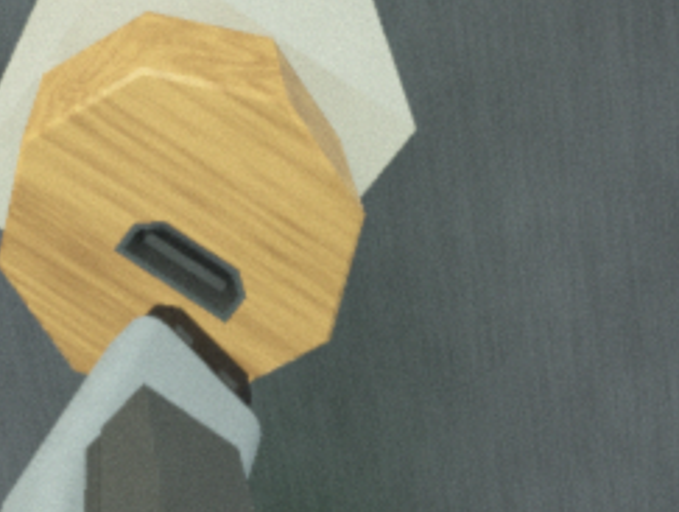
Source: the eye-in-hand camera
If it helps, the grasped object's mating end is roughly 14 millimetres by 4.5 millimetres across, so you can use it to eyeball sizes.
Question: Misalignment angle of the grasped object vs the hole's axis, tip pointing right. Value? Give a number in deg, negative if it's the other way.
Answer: +13.9

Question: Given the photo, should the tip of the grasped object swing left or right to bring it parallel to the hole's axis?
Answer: left

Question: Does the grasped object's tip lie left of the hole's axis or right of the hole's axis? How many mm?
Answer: right, 2 mm

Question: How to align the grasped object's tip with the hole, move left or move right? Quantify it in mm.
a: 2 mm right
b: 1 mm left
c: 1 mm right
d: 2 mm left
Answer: d

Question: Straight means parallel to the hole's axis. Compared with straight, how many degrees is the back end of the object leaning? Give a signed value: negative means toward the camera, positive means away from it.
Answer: -9.2°

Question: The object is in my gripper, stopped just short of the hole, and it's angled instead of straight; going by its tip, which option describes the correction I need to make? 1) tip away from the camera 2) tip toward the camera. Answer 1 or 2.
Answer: 2

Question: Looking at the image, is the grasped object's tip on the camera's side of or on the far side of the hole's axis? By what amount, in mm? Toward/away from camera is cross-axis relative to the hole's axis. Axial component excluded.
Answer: far side, 3 mm

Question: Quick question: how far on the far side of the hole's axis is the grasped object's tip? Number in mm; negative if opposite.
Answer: +3

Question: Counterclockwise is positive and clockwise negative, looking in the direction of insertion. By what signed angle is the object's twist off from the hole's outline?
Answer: -4.5°

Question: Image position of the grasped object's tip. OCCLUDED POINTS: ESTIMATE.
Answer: (201, 352)

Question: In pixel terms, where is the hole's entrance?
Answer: (185, 266)

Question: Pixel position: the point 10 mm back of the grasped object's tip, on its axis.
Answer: (178, 398)

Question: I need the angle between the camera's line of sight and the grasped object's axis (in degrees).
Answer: 29.3°

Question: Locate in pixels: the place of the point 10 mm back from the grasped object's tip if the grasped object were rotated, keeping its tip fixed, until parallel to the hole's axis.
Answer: (203, 415)

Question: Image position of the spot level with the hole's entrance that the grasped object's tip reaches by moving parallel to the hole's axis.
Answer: (199, 290)
